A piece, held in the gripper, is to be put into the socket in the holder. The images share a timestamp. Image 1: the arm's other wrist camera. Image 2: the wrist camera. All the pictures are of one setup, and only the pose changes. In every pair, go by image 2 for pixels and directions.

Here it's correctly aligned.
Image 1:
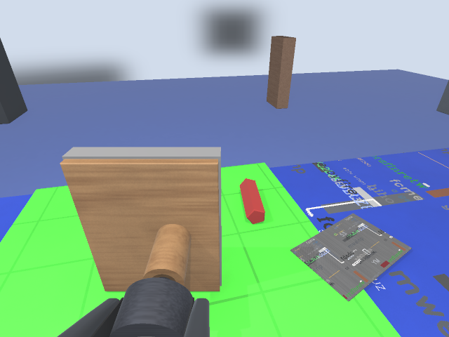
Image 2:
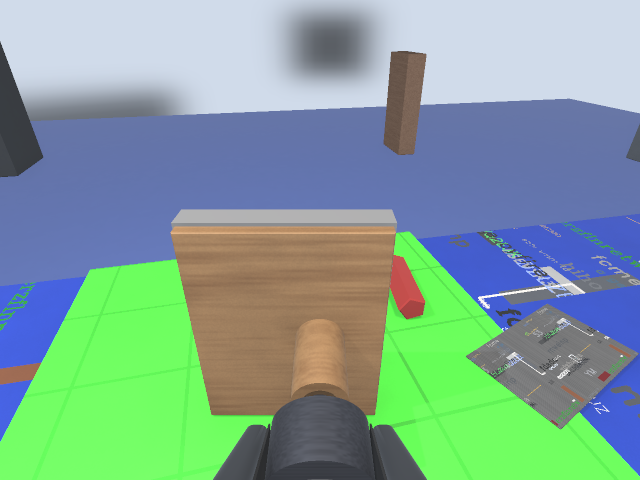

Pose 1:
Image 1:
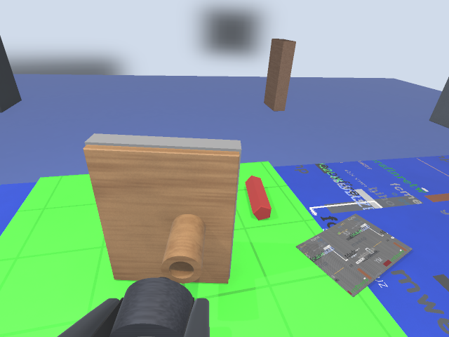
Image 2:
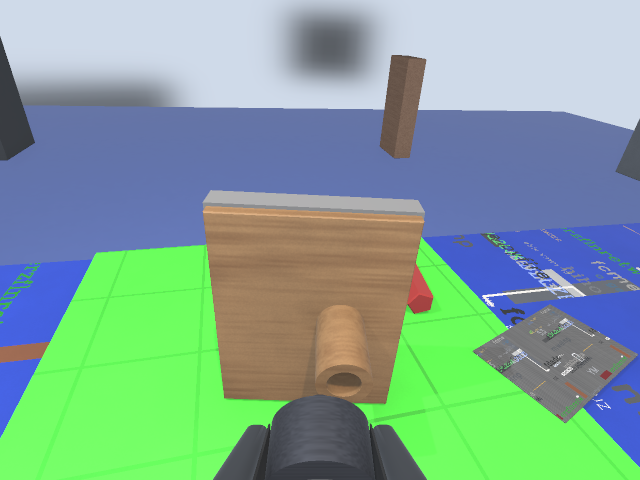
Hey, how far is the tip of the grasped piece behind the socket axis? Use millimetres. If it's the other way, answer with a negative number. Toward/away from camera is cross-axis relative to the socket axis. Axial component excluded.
3.1

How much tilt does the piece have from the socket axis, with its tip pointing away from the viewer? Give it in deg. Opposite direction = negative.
0
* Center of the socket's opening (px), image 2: [344, 384]

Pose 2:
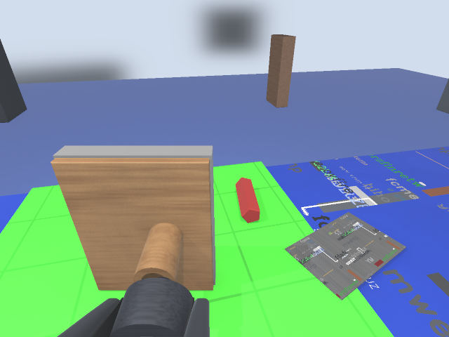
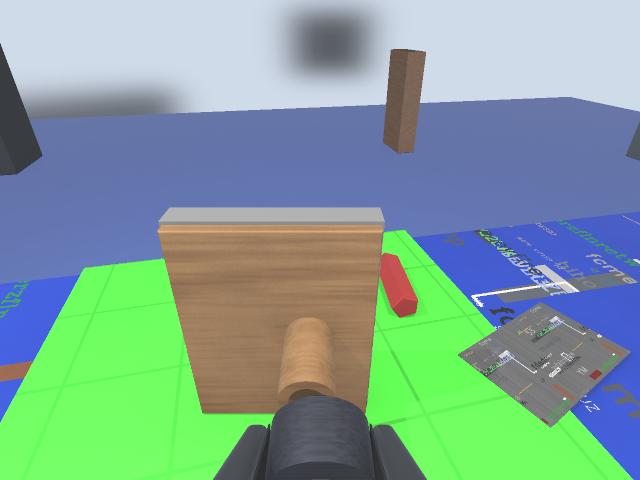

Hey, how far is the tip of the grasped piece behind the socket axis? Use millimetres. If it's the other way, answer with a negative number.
0.3

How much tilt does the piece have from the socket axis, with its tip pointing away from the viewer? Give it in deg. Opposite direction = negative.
0
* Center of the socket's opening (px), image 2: [306, 401]

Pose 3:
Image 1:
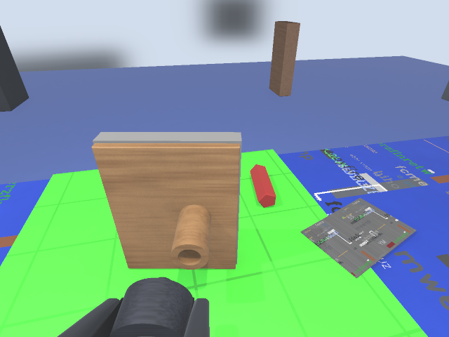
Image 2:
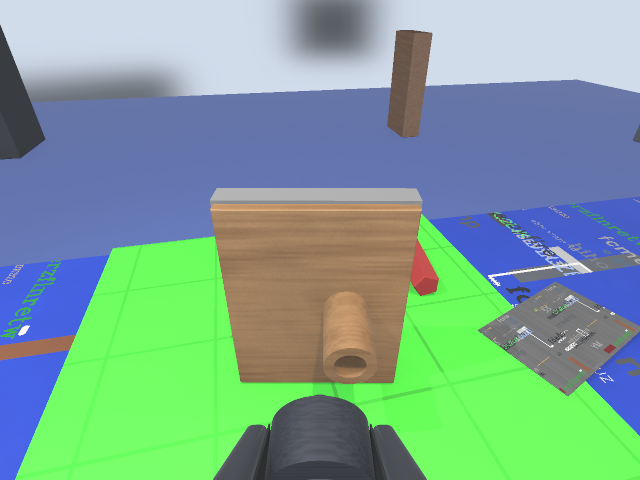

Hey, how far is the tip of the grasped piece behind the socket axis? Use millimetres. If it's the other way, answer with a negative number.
0.9

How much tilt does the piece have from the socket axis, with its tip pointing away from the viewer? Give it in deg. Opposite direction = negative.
3
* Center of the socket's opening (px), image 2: [350, 366]

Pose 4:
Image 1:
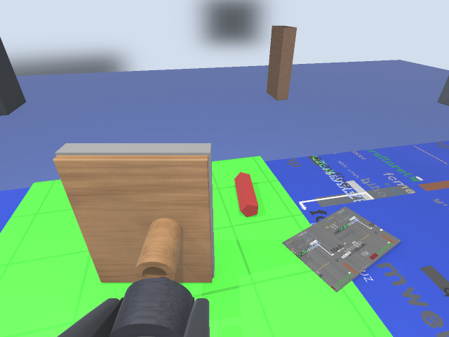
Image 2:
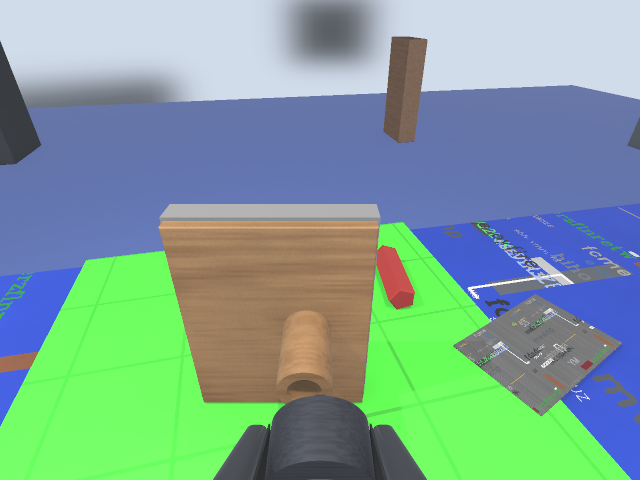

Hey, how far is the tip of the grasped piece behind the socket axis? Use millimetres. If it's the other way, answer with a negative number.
-1.1

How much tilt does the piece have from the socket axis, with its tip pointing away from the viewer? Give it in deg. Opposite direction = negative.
2
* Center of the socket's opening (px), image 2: [304, 391]
